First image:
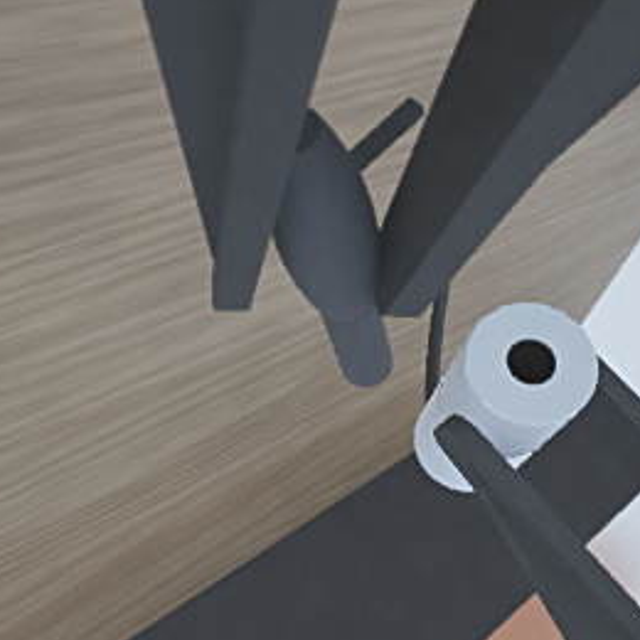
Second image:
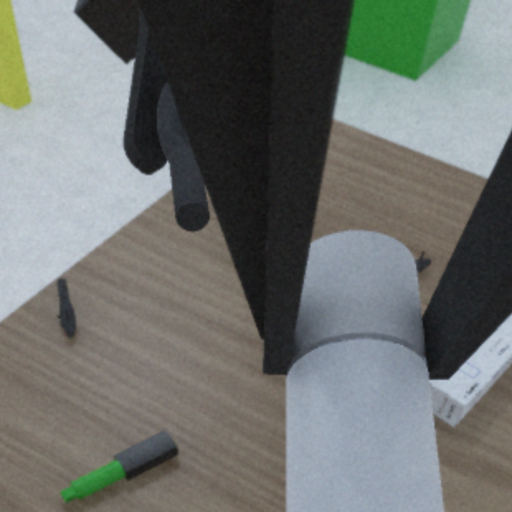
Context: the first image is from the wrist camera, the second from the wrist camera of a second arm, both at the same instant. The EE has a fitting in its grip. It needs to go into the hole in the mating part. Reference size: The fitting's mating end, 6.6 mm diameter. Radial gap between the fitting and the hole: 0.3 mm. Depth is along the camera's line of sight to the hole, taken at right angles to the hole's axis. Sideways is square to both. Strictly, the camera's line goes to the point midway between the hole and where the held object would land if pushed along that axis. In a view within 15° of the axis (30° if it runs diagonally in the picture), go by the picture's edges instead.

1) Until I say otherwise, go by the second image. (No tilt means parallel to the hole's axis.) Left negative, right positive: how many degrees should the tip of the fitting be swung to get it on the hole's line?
-10°
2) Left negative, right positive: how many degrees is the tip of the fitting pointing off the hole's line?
10°
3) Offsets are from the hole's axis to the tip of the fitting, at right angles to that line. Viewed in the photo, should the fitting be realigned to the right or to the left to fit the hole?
Right
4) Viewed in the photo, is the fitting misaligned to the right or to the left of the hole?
Left
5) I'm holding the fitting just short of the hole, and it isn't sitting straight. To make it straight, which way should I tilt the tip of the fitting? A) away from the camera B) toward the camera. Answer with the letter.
A
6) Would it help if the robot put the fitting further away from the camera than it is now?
No
